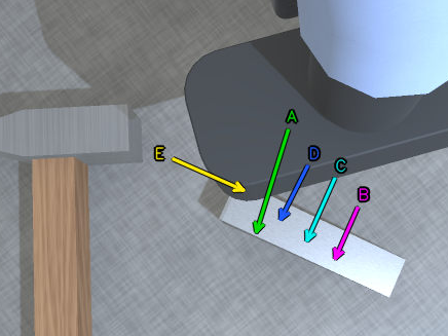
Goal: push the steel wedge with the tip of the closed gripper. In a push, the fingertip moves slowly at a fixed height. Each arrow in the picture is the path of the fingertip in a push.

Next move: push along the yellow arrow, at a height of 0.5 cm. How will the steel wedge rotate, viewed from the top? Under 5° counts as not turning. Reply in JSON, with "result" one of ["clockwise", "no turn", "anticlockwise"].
{"result": "no turn"}
